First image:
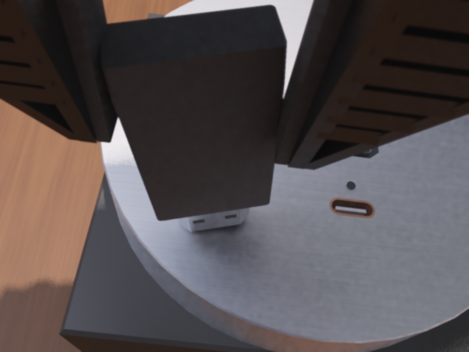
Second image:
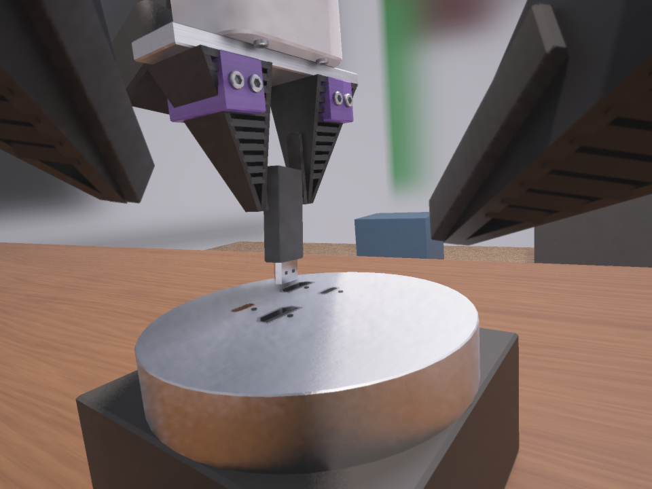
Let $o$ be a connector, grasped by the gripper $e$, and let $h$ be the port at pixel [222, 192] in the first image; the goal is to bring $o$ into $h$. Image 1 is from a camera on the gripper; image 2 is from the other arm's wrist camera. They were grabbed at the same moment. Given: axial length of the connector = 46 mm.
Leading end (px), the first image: (214, 218)
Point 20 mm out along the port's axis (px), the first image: (232, 136)
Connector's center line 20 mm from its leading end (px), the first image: (207, 164)
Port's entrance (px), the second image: (296, 286)
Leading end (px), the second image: (285, 282)
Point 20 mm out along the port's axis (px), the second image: (291, 236)
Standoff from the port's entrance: 0.10 cm
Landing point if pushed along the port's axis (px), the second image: (285, 284)
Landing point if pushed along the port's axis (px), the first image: (214, 220)
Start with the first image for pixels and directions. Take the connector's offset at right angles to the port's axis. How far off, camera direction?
6.8 mm too close to the camera.
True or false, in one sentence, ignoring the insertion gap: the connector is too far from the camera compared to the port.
False, it is not too far from the camera.
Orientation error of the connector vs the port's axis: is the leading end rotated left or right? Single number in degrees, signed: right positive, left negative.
7
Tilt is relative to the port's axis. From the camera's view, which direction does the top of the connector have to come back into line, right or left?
Right
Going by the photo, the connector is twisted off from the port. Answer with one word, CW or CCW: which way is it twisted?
CCW
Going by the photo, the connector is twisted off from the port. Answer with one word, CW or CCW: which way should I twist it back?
CW
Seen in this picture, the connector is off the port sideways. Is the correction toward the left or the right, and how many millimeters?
Toward the right, 0.9 mm
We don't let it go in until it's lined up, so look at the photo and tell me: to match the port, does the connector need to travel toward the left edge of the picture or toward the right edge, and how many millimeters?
Toward the right edge, 0.9 mm
